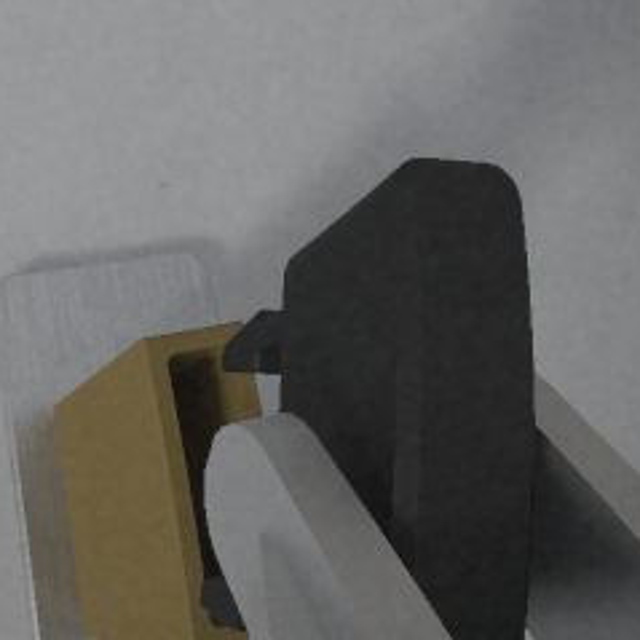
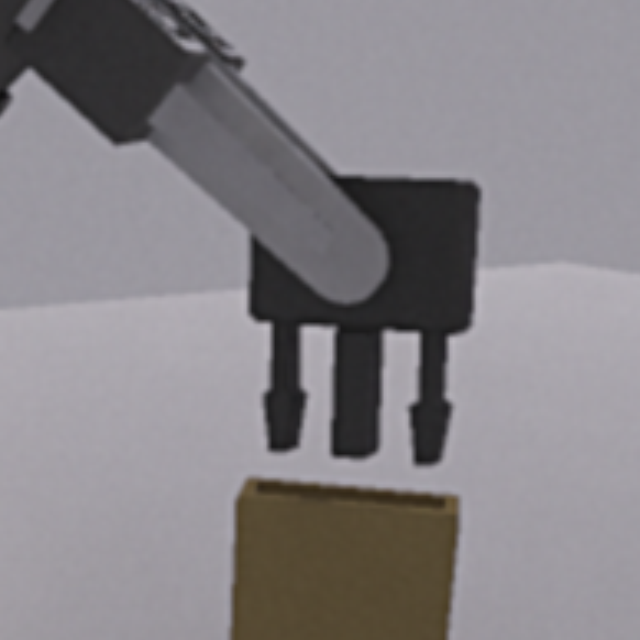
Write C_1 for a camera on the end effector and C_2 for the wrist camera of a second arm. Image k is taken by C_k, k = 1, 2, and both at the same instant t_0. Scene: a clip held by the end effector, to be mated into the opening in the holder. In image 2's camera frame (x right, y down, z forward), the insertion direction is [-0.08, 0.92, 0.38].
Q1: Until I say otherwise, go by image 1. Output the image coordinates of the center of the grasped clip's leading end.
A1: (247, 475)
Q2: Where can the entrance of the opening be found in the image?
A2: (223, 484)
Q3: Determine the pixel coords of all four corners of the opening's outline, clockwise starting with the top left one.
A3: (165, 355), (229, 343), (278, 612), (211, 630)
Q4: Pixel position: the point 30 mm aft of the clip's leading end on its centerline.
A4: (413, 438)
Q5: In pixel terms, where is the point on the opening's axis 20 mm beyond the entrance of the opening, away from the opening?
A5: (324, 454)
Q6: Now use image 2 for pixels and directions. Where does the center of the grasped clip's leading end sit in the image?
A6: (354, 456)
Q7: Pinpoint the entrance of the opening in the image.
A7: (350, 494)
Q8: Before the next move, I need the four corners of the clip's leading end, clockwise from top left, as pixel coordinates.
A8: (266, 452), (283, 445), (443, 460), (431, 467)
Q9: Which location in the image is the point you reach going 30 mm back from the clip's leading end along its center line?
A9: (363, 233)
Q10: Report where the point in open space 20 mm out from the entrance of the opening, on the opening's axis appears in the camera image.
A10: (360, 353)
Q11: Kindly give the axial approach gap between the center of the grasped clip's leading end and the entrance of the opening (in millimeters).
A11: 5.6 mm
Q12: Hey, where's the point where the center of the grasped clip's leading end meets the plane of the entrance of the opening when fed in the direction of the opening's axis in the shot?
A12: (352, 495)
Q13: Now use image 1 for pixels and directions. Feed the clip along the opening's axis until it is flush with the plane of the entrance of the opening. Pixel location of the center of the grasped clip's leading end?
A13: (223, 482)
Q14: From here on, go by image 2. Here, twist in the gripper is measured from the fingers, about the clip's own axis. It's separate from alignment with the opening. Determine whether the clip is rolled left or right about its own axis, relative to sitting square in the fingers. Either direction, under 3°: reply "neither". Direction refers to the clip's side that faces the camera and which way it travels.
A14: left
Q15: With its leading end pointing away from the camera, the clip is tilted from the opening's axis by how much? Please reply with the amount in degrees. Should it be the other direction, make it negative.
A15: -5
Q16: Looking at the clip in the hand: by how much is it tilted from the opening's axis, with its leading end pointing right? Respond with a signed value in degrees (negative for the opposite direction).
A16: 2
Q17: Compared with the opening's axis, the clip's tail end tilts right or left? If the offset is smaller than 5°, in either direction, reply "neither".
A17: neither
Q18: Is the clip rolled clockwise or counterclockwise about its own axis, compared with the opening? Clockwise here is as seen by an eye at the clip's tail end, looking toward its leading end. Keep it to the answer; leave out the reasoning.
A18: clockwise
